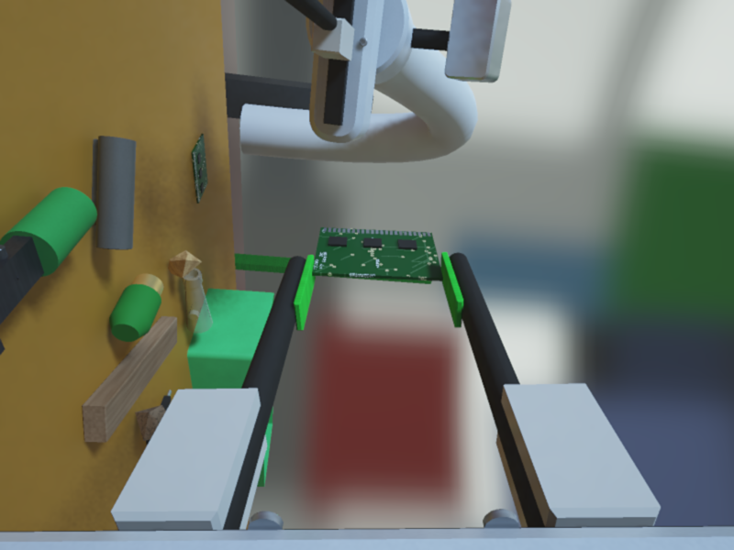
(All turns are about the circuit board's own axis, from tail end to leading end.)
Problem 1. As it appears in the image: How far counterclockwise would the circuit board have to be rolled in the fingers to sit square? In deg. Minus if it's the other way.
4
